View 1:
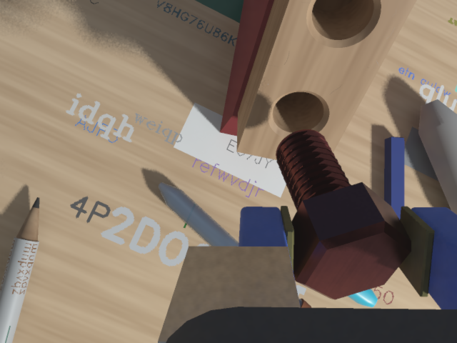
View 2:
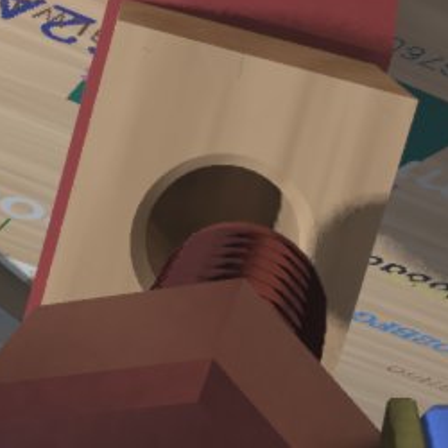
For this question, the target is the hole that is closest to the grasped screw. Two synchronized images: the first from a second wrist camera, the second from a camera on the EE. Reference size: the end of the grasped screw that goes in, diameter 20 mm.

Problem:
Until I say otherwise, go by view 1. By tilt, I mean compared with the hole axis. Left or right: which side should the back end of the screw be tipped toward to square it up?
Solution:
Left

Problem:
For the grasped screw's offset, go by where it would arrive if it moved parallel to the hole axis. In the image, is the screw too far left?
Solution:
Yes

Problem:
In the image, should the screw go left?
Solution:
No

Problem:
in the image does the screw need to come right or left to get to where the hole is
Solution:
right
